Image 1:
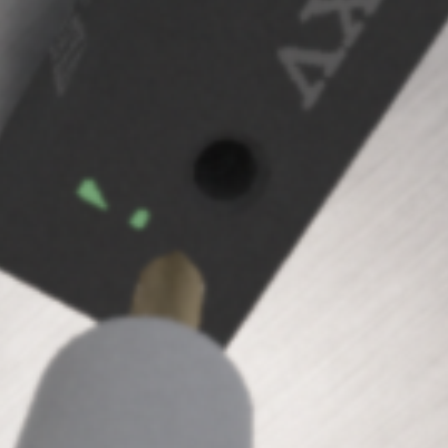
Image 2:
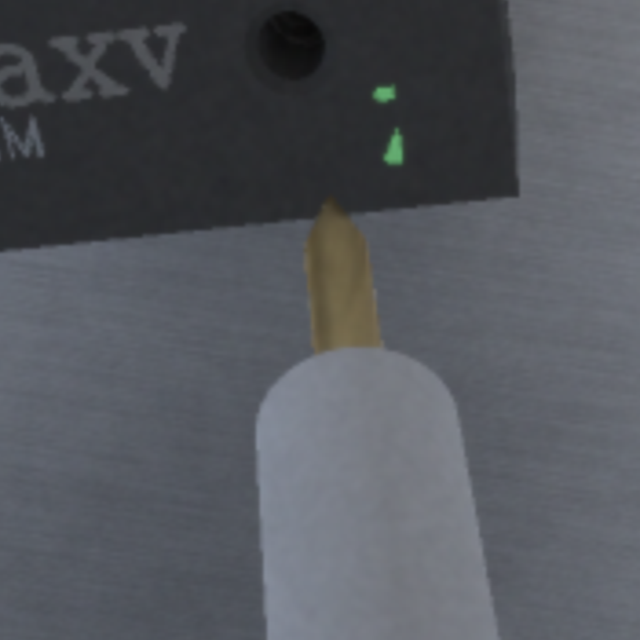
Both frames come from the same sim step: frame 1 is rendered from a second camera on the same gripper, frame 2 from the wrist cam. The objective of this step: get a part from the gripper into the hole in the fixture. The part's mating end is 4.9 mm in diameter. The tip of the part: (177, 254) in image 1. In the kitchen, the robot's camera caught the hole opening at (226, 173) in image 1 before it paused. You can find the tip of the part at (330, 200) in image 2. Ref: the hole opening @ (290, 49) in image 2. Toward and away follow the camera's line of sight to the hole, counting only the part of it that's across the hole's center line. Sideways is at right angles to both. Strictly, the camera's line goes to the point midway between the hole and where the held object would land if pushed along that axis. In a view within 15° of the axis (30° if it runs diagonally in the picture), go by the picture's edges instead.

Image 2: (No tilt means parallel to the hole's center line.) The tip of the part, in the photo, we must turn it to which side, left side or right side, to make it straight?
right

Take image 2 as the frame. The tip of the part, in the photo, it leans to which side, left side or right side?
left

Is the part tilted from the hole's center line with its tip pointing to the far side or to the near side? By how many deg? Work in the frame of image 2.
near side, 6.1°

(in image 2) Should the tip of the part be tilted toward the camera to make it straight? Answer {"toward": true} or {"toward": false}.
{"toward": false}

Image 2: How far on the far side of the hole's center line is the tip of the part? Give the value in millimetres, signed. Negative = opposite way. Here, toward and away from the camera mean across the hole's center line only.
3.7
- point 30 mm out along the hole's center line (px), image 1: (289, 290)
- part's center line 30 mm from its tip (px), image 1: (142, 422)
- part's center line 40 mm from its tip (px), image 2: (369, 530)
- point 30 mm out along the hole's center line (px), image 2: (252, 183)
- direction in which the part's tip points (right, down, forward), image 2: [-0.13, -0.72, 0.68]
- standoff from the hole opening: 20.2 mm
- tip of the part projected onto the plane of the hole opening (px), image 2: (347, 110)
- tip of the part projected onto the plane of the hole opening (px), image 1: (150, 180)
